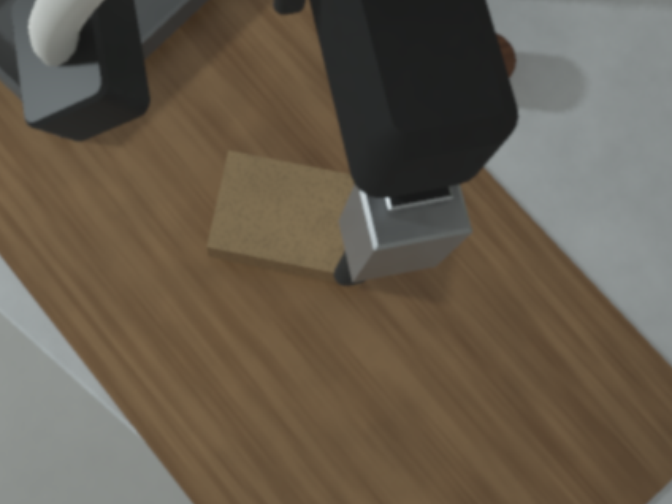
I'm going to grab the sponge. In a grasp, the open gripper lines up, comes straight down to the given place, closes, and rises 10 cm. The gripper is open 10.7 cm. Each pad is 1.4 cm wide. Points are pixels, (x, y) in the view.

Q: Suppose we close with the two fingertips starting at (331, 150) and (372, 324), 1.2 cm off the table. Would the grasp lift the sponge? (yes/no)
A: yes
